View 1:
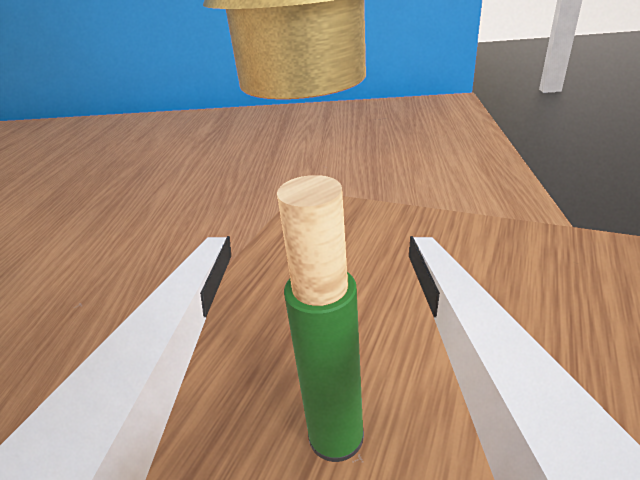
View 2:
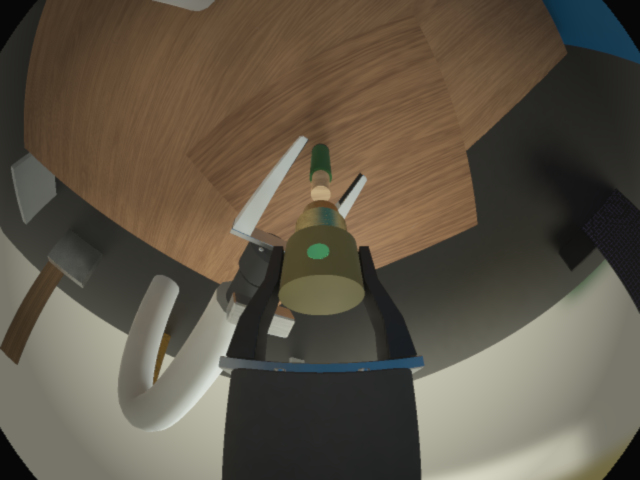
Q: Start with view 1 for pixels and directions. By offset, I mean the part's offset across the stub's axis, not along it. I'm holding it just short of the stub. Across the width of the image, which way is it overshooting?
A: To the right.
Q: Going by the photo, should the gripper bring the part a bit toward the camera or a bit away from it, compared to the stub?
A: A bit away from the camera, 1.8 mm.
